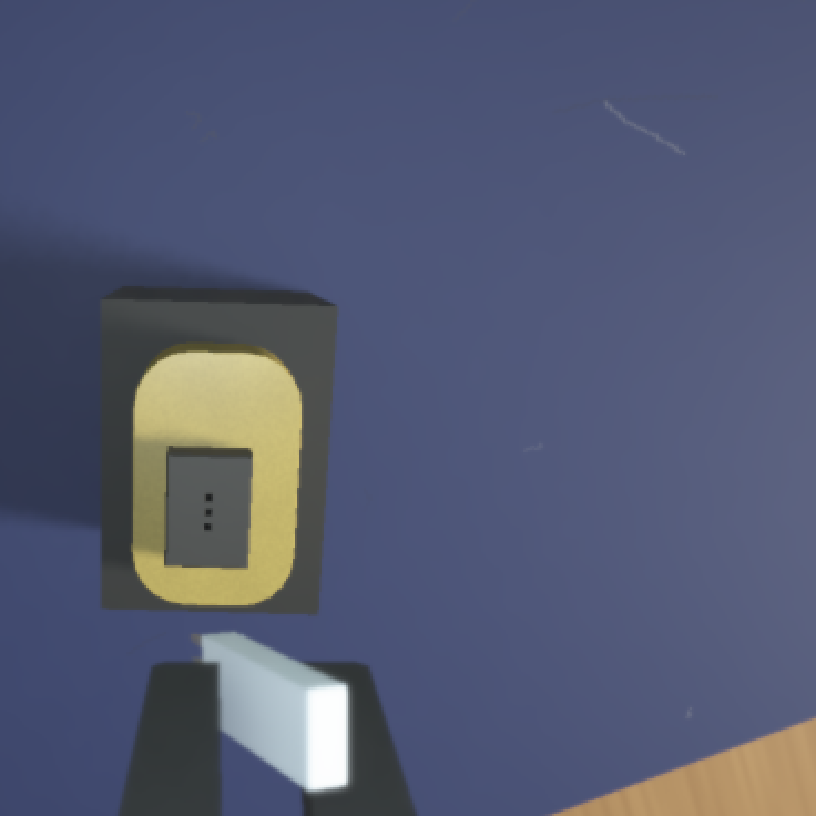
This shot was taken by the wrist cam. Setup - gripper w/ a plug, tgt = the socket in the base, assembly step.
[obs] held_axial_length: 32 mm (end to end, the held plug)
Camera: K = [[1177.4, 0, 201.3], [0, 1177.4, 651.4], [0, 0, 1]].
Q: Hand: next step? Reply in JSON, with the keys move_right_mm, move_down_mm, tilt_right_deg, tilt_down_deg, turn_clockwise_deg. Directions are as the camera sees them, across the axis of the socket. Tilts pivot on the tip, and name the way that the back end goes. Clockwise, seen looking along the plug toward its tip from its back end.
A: {"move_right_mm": 1.8, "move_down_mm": 0.9, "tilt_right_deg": -21, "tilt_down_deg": 7, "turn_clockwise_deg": 2}
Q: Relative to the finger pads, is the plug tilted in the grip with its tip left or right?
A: left
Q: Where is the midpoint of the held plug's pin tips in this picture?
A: (195, 661)
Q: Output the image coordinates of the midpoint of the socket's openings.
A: (208, 512)
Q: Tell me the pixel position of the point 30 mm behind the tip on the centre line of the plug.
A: (319, 733)
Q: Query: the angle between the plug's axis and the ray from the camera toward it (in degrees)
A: 24°
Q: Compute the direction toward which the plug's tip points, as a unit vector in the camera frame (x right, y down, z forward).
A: [-0.36, -0.20, 0.91]
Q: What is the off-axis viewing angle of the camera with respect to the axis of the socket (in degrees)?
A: 12°
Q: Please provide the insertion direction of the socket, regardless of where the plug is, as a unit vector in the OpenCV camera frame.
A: [0.00, -0.33, 0.94]
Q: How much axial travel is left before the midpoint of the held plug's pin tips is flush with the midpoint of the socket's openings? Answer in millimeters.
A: Can't tell exactly from nearly end-on: roughly 75 to 96 mm. A look from the side would help.
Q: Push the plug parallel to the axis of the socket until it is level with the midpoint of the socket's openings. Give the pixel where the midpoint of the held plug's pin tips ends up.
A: (197, 507)
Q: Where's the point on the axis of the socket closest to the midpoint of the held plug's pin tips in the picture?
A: (211, 668)
